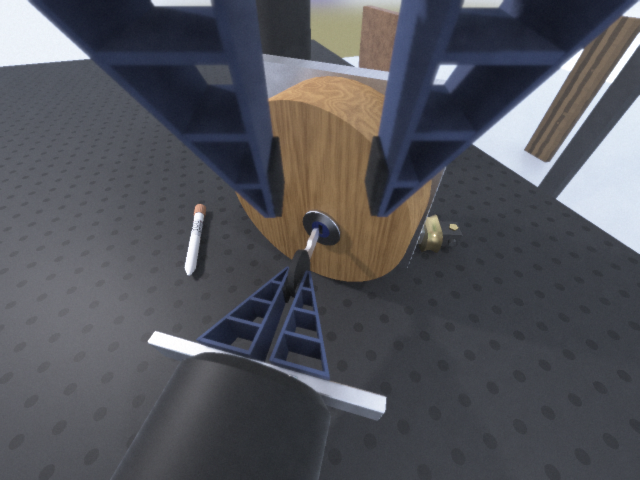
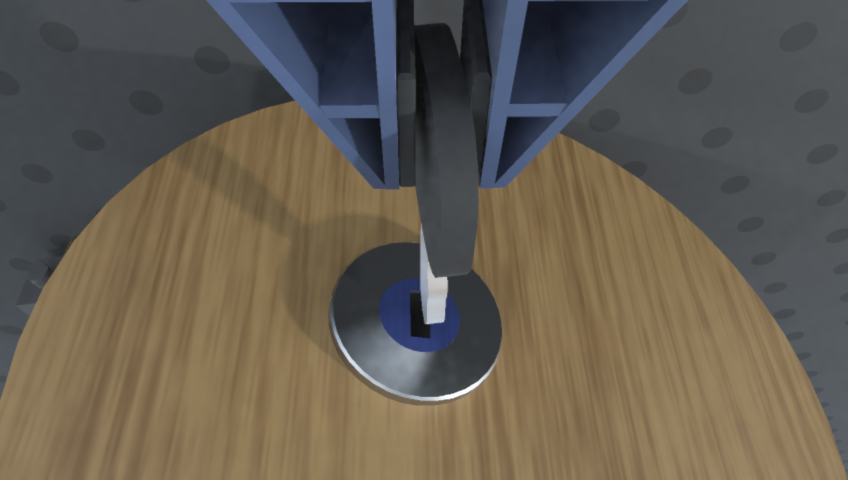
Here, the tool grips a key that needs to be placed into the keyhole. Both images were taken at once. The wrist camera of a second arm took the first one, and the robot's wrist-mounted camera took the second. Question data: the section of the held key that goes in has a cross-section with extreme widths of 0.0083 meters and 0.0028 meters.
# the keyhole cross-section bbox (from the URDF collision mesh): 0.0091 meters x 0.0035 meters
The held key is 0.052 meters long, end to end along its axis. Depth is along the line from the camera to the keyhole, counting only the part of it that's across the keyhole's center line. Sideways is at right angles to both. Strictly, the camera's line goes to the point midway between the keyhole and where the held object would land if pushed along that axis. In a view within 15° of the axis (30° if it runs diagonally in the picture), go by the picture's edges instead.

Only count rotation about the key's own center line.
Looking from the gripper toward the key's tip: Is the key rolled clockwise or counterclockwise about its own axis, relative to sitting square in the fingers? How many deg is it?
7° counterclockwise

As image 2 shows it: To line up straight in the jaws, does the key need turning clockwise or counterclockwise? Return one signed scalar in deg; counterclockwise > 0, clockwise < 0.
-7

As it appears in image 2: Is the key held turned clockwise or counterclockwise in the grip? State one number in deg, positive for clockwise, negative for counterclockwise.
-7
